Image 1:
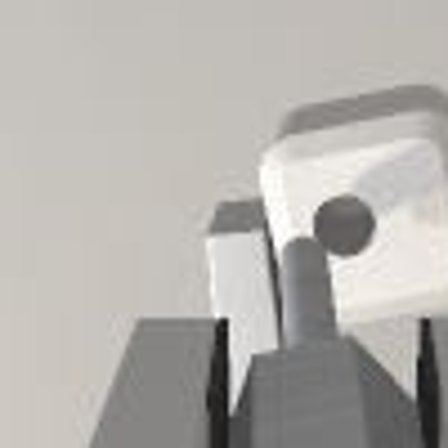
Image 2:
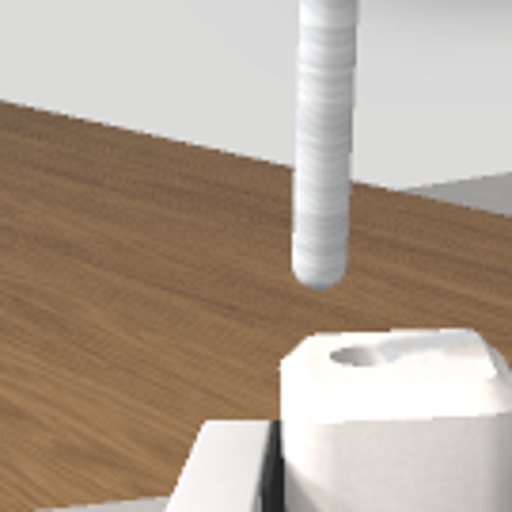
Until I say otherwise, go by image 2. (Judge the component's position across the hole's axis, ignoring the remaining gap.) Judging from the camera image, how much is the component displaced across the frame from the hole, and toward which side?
4 mm toward the left

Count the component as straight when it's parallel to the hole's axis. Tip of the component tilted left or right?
Left

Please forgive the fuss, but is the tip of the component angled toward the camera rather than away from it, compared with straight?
No

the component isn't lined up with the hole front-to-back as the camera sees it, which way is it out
forward, toward the camera
